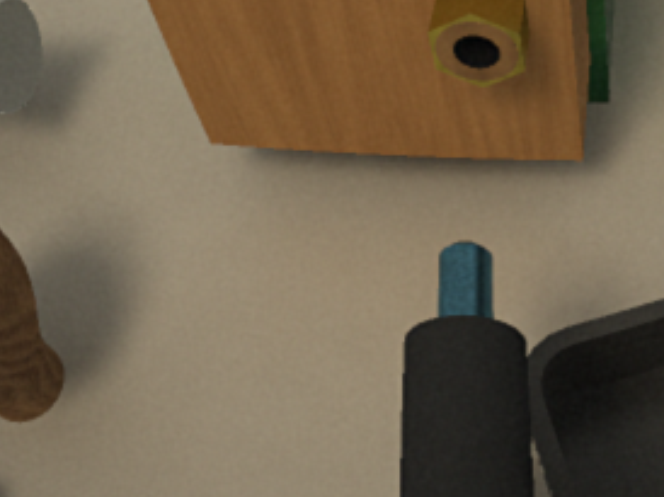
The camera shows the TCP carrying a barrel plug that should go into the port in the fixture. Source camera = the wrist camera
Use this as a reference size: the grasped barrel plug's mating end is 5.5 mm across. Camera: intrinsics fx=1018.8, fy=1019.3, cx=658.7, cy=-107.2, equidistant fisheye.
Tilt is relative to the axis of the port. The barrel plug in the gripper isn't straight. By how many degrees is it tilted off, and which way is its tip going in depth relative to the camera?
2°, tip away from the camera
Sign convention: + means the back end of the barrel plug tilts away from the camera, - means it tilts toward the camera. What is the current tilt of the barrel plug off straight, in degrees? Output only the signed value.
-2
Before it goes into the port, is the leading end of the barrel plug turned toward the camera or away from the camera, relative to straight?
away
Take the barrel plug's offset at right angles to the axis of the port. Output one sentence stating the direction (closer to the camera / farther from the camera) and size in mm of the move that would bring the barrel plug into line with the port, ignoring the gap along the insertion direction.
Move it 1.7 mm closer to the camera.
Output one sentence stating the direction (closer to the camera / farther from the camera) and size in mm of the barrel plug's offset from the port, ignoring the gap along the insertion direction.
The barrel plug is 1.7 mm farther from the camera.
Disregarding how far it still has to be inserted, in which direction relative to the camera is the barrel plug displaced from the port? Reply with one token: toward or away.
away
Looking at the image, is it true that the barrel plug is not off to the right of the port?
No
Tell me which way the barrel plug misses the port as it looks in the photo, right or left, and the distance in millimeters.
Right, 2.3 millimeters
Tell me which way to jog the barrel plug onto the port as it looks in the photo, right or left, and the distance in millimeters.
Left, 2.3 millimeters
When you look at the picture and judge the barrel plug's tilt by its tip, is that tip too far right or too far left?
The tip is too far left.
